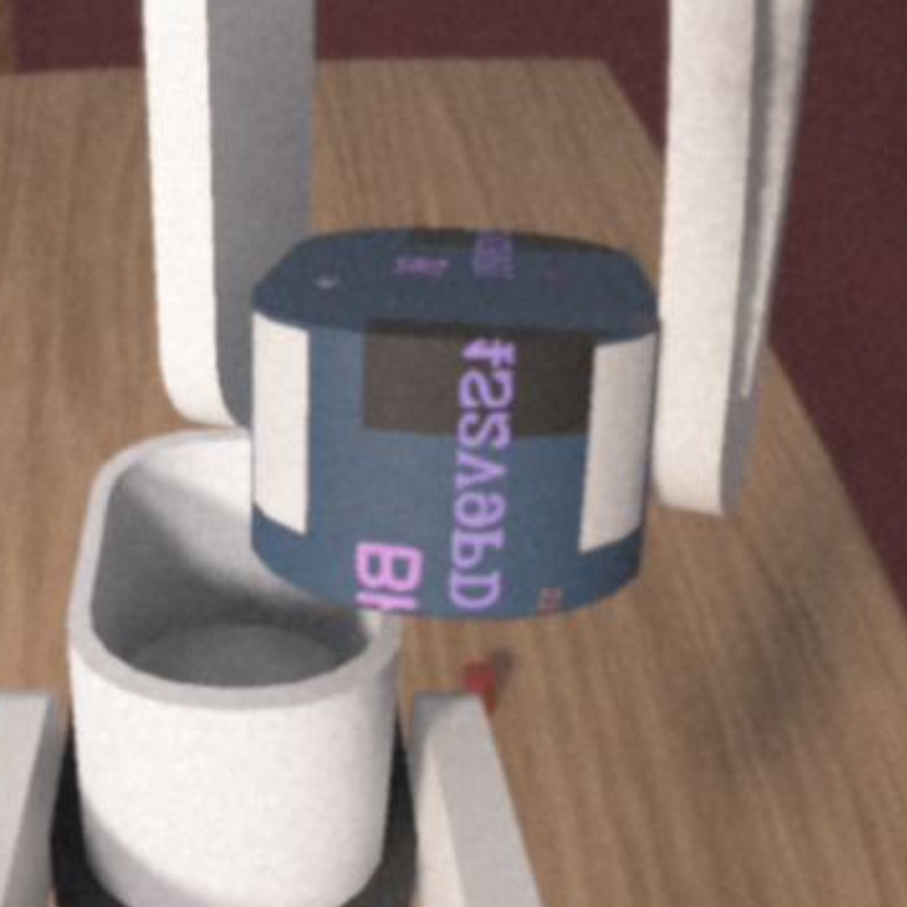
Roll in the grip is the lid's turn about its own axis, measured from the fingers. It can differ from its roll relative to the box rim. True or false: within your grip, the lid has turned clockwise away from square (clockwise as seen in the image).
False

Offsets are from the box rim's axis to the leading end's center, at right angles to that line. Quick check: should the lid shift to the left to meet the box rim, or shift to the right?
It should shift to the left.

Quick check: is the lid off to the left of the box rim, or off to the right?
It's off to the right.

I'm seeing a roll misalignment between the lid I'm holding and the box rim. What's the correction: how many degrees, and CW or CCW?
11° CCW

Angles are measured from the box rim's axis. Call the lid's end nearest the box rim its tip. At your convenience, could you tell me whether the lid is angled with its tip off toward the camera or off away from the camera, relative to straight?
Toward
